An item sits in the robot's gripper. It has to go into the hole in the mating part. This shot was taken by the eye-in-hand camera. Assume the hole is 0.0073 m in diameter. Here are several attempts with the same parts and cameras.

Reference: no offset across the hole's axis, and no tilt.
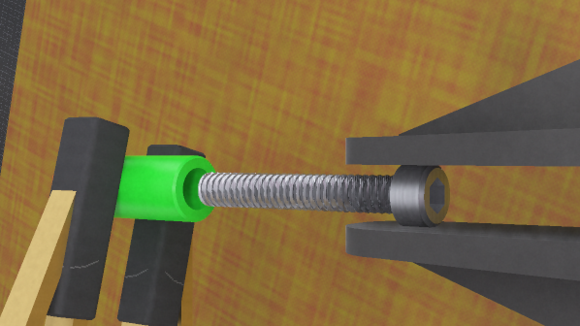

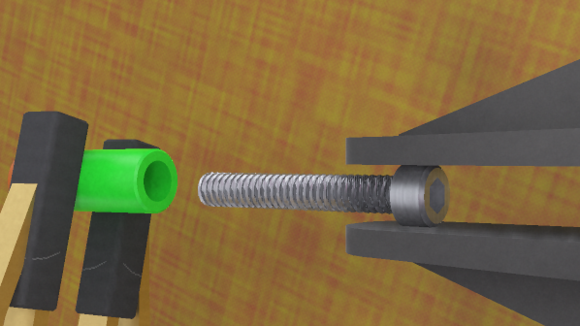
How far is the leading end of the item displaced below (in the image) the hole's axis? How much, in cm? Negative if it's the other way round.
0.1
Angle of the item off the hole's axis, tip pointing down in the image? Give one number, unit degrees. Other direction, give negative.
-1
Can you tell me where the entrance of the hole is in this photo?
[157, 181]

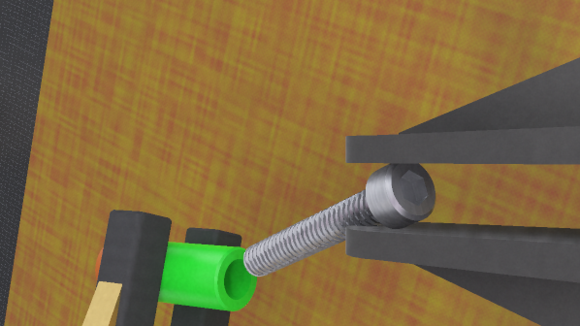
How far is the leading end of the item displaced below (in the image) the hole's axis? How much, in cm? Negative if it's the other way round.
-0.3
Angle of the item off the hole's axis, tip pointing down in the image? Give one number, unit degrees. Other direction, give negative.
16
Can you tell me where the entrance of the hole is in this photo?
[237, 279]

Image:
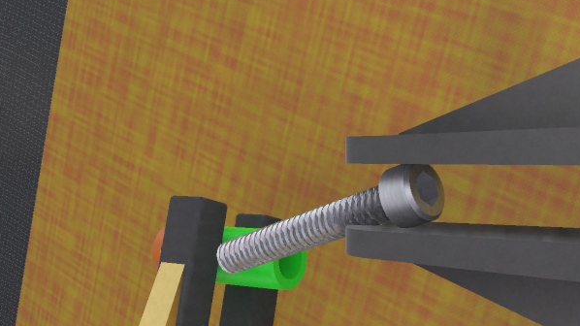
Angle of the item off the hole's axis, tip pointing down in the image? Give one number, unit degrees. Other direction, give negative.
16
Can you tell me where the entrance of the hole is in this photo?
[290, 260]

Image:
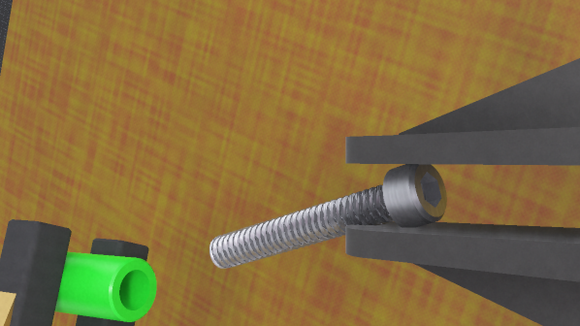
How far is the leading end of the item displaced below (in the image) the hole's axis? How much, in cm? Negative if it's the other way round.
-0.8
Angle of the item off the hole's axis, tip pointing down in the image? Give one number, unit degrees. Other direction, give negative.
15
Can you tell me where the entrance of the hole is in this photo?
[134, 290]

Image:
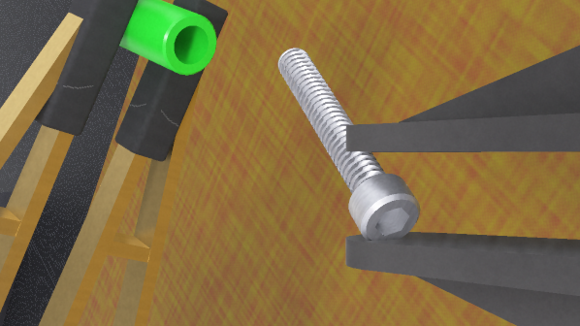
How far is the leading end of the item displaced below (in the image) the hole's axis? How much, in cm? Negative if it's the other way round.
-0.4
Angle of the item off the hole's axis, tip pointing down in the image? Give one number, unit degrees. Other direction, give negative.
-21
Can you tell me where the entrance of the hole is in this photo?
[191, 45]

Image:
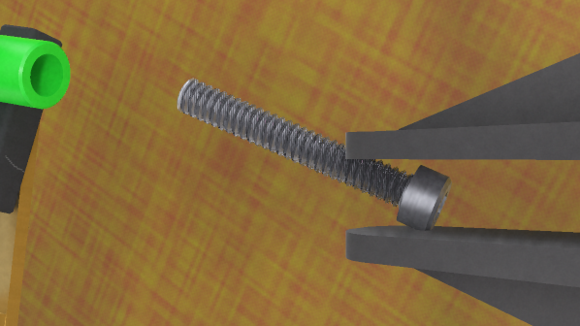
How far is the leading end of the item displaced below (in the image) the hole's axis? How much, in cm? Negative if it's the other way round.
0.0
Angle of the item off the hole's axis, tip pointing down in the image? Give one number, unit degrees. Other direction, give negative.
-14
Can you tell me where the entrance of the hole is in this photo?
[47, 75]

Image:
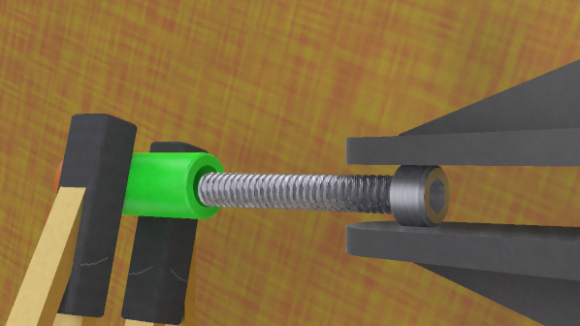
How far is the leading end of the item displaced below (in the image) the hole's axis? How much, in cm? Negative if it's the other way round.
0.1
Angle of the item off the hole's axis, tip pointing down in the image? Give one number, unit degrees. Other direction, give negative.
0
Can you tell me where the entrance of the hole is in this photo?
[207, 186]
